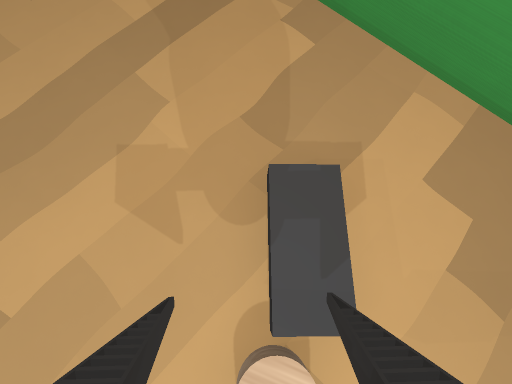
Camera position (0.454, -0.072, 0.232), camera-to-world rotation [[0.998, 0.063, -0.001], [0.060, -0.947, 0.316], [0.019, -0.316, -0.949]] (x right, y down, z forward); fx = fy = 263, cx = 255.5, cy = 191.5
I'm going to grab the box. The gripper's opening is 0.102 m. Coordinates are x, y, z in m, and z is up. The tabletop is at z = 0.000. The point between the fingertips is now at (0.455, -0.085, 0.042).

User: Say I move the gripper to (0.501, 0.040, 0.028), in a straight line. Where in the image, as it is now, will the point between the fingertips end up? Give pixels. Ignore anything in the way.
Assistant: (313, 147)

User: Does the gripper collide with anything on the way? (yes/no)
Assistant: no

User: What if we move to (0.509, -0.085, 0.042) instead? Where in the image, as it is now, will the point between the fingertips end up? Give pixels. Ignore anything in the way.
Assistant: (330, 304)
